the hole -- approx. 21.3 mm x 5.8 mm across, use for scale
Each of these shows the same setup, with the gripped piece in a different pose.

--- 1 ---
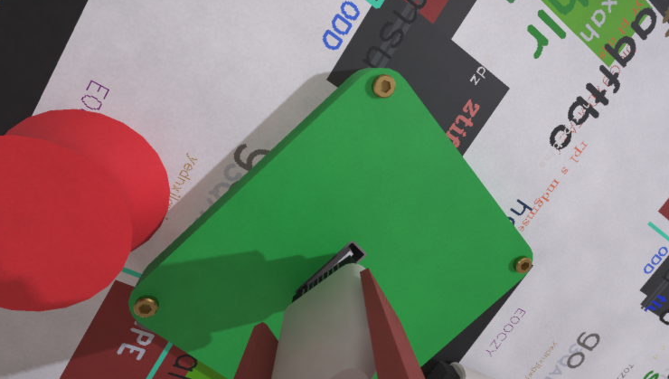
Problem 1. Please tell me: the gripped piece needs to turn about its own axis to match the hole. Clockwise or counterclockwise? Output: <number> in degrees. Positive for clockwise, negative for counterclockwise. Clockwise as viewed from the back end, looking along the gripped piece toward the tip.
-3
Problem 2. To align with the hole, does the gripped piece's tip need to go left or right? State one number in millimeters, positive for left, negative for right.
-2.0
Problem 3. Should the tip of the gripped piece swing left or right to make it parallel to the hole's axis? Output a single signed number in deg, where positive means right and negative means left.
-10
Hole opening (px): (331, 273)
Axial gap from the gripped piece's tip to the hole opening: 1.8 mm

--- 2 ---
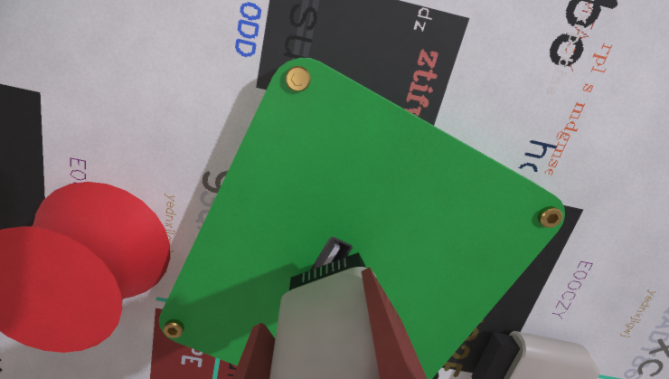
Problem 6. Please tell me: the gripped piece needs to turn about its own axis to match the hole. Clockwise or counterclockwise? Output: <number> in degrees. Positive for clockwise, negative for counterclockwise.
-37
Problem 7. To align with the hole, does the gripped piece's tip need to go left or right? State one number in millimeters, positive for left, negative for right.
+1.3
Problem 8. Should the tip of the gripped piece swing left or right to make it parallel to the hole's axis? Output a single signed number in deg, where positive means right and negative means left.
0
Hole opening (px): (323, 271)
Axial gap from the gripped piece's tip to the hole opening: 2.0 mm

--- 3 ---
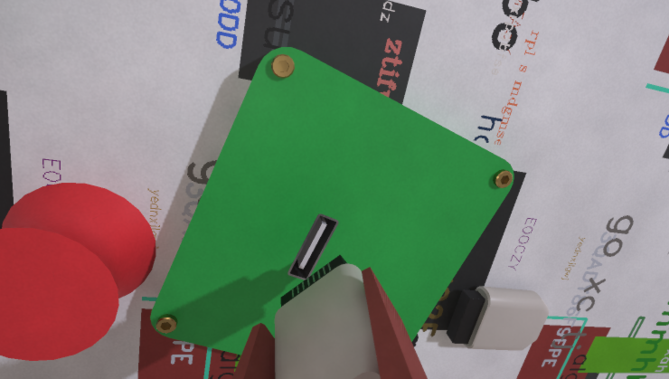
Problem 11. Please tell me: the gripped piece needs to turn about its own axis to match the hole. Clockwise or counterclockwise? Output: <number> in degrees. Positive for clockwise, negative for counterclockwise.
-28
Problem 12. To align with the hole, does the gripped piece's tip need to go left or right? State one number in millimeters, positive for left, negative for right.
-1.5
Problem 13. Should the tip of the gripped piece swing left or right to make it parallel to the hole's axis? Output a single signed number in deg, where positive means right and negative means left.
0
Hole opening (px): (312, 248)
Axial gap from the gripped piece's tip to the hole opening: 10.1 mm

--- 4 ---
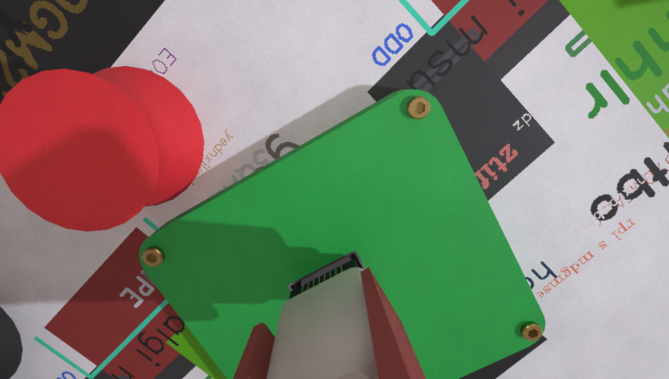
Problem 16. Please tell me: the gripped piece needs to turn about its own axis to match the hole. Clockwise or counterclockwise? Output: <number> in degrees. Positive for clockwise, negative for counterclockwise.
0
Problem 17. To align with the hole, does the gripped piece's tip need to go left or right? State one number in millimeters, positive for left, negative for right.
0.0
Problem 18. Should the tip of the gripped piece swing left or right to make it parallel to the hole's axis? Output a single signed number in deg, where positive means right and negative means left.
0
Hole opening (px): (326, 277)
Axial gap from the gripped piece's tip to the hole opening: 2.2 mm

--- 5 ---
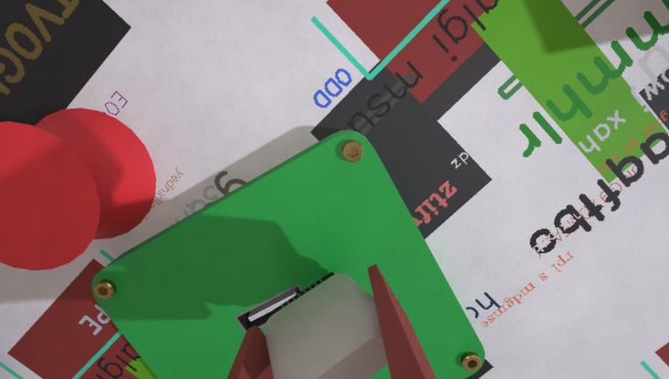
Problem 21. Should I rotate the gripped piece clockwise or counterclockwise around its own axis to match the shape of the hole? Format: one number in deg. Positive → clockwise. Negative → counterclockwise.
-3
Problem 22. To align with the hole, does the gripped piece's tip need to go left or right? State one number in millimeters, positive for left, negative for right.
+8.9
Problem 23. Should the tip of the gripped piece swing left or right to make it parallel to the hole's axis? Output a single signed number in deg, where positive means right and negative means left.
+13
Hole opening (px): (271, 309)
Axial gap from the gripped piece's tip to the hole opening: 4.8 mm

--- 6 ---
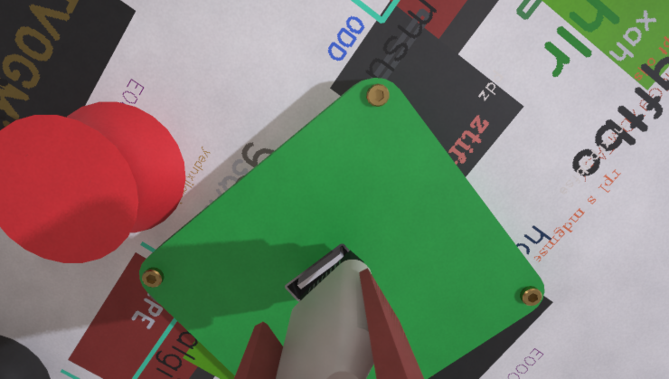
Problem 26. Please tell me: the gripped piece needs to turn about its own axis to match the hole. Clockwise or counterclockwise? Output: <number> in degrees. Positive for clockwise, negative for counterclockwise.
+8
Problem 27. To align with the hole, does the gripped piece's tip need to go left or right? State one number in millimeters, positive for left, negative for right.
+3.3
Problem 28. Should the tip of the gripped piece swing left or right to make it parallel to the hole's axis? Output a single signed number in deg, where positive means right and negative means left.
-3
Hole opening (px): (320, 273)
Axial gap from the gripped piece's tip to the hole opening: 4.9 mm

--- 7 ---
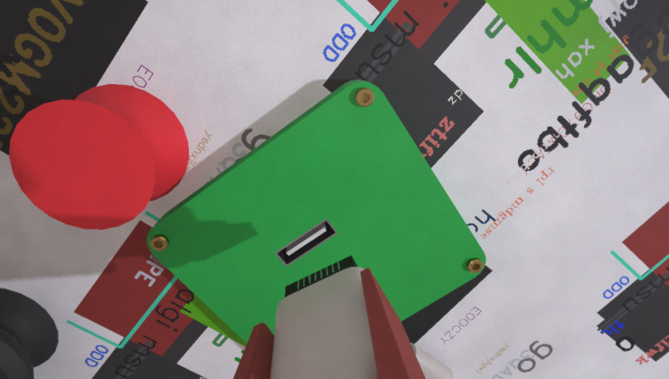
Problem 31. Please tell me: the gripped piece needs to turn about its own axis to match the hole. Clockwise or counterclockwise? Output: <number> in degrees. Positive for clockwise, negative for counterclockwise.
-8
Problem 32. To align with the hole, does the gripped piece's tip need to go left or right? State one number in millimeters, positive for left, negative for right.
+4.5
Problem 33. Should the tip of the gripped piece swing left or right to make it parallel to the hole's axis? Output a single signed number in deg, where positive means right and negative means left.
0
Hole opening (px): (306, 243)
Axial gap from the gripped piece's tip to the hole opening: 24.2 mm

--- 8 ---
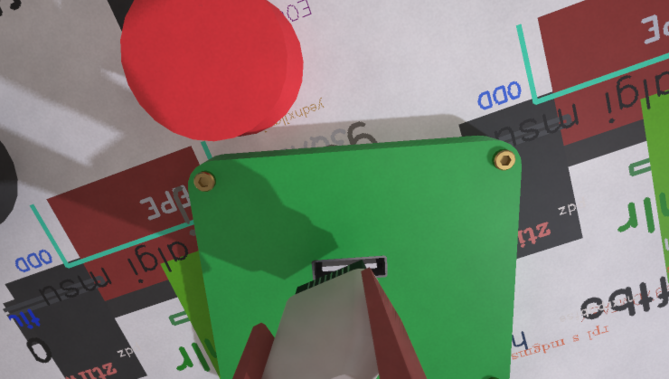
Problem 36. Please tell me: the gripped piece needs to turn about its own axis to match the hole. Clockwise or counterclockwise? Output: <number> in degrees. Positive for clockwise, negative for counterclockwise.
+24
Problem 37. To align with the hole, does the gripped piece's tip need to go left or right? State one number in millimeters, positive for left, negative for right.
-5.0
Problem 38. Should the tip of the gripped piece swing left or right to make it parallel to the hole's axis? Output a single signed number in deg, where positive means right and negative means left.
-5
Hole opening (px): (349, 268)
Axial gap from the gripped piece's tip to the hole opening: 6.5 mm
